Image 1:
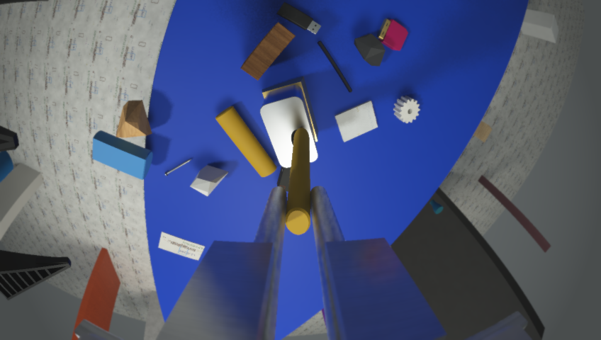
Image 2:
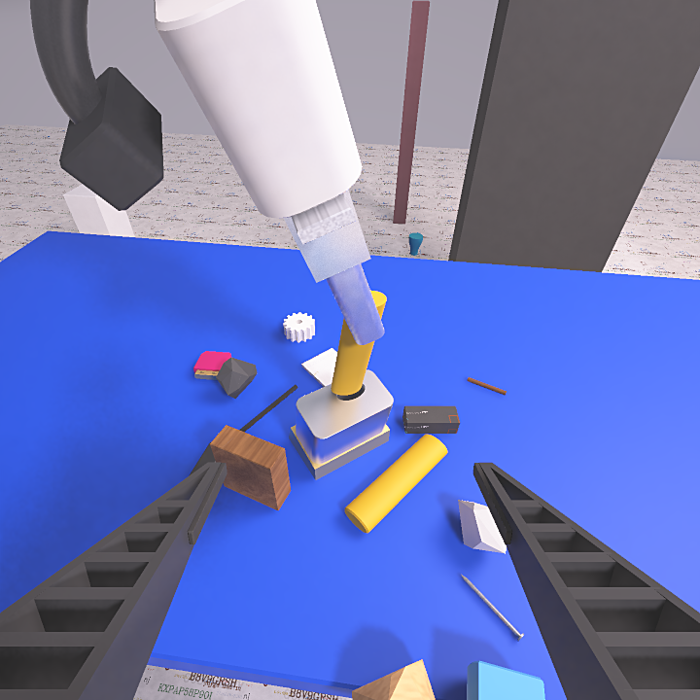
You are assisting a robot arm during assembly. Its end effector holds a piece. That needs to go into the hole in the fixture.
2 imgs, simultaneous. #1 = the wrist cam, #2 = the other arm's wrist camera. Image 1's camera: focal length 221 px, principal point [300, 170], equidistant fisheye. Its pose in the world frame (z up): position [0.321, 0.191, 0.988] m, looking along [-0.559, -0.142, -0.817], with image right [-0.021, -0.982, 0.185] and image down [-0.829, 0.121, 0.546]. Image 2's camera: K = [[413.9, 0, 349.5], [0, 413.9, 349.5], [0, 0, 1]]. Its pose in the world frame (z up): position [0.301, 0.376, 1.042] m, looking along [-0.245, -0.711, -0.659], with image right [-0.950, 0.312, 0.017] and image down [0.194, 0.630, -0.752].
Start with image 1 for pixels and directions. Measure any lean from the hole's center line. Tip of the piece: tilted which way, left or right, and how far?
3° to the right
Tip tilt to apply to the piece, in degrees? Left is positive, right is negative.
+3°
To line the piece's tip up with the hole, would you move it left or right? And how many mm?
left, 2 mm
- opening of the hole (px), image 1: [299, 141]
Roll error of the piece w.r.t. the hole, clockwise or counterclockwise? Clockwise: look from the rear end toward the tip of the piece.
clockwise
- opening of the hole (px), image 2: [351, 391]
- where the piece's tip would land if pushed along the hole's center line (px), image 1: [301, 137]
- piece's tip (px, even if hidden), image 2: [346, 387]
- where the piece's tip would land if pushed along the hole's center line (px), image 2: [345, 389]
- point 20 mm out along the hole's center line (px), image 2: [353, 376]
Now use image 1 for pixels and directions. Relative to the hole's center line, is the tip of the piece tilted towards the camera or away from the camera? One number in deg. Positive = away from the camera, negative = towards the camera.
-1
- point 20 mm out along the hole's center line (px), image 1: [299, 151]
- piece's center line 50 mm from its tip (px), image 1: [300, 170]
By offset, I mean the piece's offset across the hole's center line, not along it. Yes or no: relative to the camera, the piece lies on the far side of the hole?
No
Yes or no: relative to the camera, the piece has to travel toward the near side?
No
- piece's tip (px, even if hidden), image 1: [301, 139]
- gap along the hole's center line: 3 mm
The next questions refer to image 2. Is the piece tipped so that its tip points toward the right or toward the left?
Its tip points toward the left.
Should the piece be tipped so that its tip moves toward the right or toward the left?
Its tip should move toward the right.
